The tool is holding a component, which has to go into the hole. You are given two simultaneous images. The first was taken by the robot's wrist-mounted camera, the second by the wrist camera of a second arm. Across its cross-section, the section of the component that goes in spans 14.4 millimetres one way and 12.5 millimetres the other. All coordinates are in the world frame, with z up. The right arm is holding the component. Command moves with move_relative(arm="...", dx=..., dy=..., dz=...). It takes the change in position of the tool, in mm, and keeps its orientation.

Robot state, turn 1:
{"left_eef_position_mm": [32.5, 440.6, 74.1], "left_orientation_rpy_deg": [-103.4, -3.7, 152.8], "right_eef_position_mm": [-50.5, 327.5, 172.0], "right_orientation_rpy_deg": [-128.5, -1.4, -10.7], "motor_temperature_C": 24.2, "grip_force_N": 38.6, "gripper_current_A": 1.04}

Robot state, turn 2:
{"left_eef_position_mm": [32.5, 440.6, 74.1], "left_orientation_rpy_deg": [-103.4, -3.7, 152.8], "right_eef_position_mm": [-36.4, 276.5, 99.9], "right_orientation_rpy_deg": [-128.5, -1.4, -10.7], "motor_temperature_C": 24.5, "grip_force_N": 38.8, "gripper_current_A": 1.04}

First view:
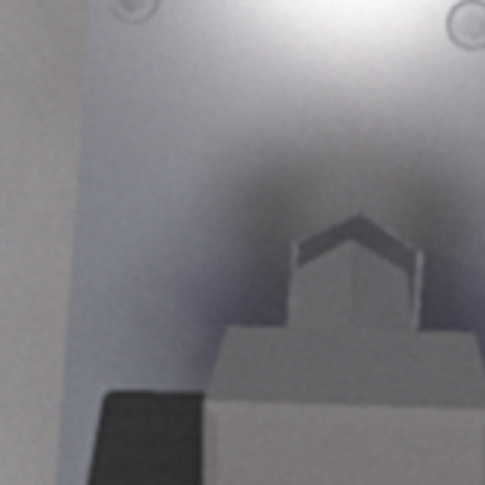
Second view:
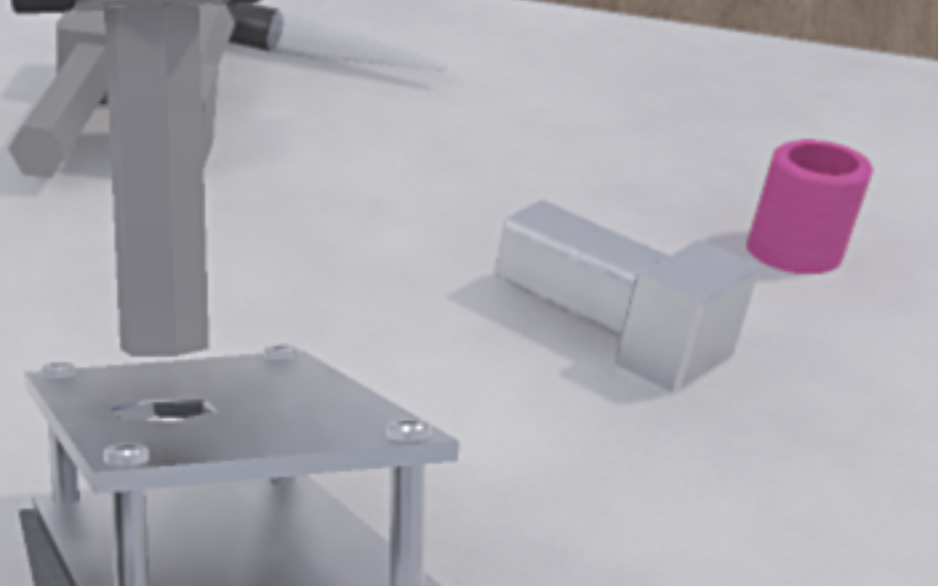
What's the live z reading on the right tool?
99.9
